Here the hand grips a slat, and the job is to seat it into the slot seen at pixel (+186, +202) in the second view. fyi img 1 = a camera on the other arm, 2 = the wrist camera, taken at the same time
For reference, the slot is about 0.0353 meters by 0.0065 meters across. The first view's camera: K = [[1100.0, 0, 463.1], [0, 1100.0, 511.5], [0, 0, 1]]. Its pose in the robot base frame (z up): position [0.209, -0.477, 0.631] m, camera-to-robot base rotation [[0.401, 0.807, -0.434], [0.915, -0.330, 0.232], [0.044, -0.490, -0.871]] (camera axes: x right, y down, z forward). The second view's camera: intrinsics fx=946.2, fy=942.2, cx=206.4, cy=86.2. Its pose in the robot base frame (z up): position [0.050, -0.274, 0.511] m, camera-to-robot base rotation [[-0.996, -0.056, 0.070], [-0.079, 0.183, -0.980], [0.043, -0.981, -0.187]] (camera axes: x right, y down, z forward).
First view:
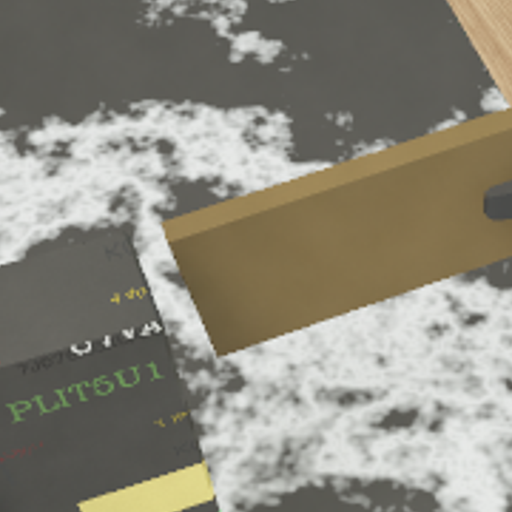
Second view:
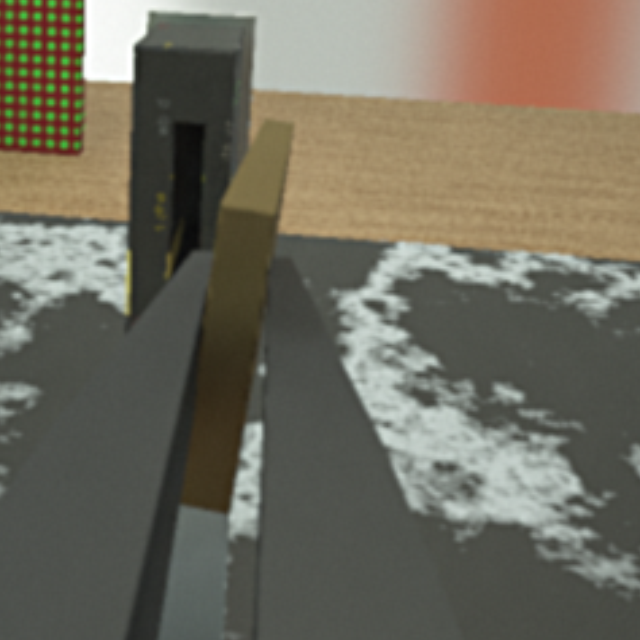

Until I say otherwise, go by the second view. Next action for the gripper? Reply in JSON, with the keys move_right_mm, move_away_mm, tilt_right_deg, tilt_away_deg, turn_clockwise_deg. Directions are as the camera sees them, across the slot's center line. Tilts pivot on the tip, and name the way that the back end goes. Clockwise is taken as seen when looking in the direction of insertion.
{"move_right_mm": -16.8, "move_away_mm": 6.0, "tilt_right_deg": 3, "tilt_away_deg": 6, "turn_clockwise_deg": -5}
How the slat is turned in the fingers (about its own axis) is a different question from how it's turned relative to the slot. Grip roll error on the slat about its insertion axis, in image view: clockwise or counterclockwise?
clockwise
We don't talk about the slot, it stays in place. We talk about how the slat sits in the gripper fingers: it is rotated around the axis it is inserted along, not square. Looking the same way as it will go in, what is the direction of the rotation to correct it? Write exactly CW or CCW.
CCW
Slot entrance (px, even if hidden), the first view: (177, 380)
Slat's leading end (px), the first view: (190, 294)
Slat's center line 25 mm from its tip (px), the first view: (304, 255)
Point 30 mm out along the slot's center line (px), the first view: (317, 337)
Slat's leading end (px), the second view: (267, 204)
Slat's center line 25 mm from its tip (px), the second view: (260, 231)
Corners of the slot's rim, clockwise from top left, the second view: (174, 122), (205, 124), (198, 280), (168, 278)
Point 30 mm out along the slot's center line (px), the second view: (170, 251)
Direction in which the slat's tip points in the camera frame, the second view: [0.12, -0.07, 0.99]
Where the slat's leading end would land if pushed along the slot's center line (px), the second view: (268, 191)
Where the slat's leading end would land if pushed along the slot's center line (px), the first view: (149, 306)
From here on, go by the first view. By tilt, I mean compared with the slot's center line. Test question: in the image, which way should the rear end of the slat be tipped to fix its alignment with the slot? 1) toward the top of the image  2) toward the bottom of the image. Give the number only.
2
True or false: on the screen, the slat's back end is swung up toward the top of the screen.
True
